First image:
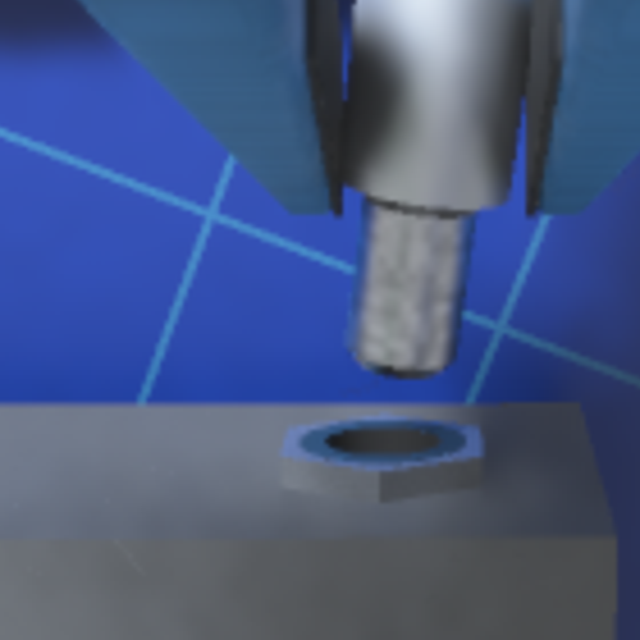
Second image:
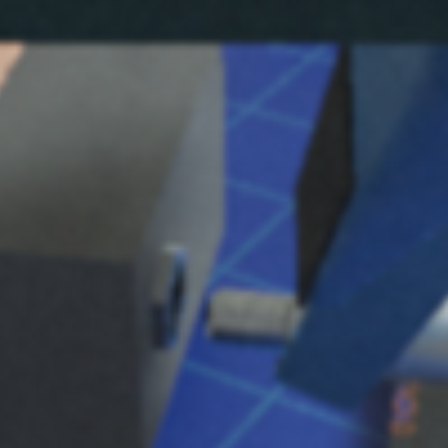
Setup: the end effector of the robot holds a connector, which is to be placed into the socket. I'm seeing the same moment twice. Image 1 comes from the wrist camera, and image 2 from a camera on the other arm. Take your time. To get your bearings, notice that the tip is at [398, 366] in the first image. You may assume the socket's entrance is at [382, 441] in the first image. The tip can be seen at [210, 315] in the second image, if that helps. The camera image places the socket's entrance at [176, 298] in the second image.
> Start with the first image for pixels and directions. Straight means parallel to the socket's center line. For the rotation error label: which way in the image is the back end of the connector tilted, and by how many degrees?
Right, 8°
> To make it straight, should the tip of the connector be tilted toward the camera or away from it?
The tip should be tilted 5° toward the camera.
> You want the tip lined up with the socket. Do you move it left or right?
Left
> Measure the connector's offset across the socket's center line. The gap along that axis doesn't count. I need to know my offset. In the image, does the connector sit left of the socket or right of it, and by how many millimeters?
Right of it, 1 mm
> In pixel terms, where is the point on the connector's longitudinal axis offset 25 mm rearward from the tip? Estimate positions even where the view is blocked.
[442, 36]
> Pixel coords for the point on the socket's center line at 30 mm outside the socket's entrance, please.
[379, 36]
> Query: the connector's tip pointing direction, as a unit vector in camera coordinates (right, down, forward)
[-0.14, 0.93, 0.34]
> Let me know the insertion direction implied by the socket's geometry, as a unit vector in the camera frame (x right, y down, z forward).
[0.00, 0.97, 0.26]
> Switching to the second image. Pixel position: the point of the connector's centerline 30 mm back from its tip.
[406, 337]
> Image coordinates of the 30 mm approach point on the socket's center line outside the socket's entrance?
[375, 318]
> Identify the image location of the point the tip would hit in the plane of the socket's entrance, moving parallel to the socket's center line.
[175, 312]
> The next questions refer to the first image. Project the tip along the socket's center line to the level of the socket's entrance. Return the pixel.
[398, 435]
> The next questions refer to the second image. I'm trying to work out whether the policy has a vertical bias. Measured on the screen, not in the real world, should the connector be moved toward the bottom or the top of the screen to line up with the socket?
Top
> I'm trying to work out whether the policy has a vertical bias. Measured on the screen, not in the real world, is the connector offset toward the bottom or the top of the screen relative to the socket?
Bottom
